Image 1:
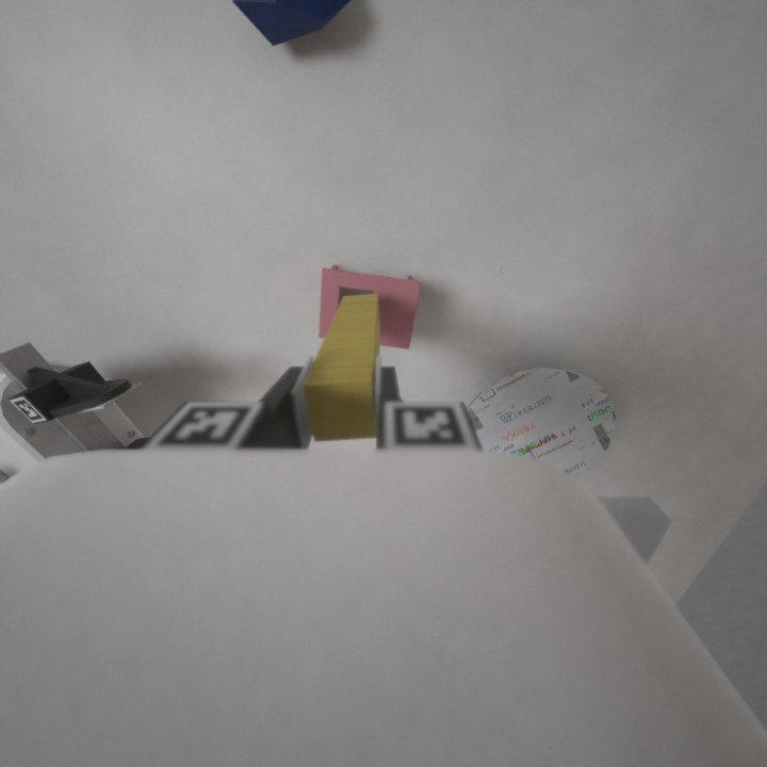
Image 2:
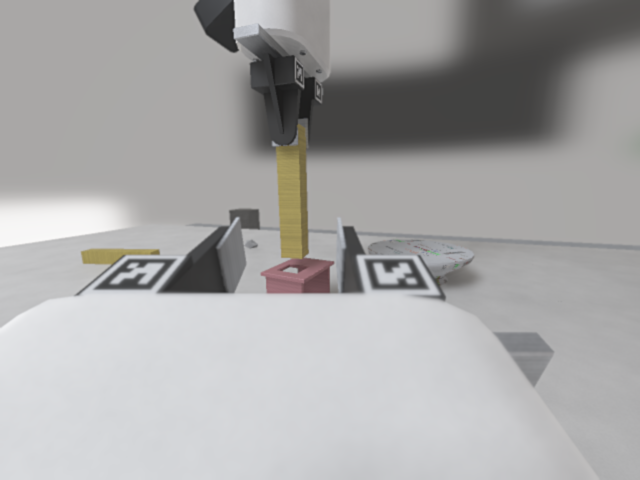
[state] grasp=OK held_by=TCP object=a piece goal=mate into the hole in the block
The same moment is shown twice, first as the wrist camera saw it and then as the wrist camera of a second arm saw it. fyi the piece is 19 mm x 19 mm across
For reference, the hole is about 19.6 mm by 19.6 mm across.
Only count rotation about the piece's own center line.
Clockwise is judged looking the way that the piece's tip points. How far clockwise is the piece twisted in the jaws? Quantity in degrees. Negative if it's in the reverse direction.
-4

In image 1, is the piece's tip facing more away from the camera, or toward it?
away

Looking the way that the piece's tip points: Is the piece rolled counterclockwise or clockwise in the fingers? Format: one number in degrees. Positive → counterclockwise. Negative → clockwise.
4

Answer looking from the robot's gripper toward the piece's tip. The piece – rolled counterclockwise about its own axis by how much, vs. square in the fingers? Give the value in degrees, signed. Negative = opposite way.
4
